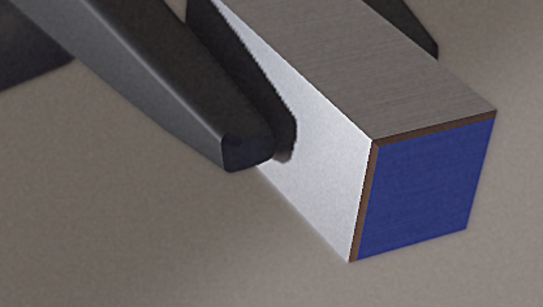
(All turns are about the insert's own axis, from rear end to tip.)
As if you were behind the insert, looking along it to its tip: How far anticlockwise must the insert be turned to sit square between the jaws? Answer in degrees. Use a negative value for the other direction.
-13

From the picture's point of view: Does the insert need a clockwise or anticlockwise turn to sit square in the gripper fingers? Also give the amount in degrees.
anticlockwise, 13 degrees

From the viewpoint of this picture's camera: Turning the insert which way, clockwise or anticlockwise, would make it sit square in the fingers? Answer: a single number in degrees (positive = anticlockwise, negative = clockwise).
13

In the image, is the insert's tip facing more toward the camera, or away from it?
toward
